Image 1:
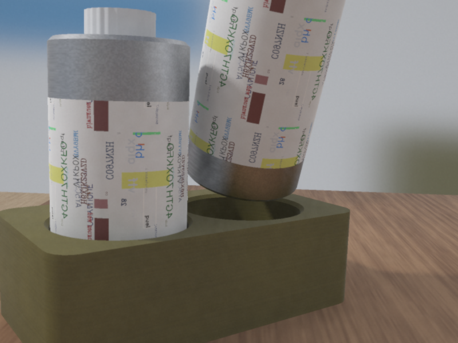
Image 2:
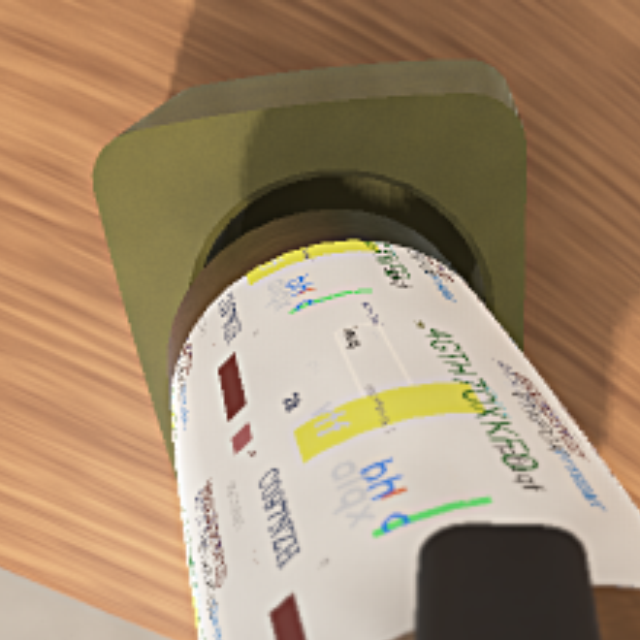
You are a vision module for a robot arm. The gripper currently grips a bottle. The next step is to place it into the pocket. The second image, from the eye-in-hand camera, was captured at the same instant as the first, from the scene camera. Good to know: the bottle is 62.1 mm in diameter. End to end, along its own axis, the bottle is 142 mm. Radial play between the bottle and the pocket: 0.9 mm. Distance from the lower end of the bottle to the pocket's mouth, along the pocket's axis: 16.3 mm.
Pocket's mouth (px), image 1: (241, 205)
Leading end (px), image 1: (240, 175)
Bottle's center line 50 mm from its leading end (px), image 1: (258, 86)
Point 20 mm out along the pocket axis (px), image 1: (242, 168)
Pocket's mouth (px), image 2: (339, 314)
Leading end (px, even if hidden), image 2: (320, 348)
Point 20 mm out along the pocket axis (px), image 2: (328, 357)
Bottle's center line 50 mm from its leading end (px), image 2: (380, 494)
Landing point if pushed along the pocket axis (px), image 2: (329, 314)
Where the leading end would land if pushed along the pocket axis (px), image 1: (239, 204)
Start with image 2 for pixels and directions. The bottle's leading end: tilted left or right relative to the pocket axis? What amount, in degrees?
Left, 17°
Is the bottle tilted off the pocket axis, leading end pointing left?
Yes
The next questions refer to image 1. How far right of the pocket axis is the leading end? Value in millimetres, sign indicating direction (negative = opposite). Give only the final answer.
-1.1
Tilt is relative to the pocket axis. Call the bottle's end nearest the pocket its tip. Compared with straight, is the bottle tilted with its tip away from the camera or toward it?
It's tilted with its tip away from the camera.
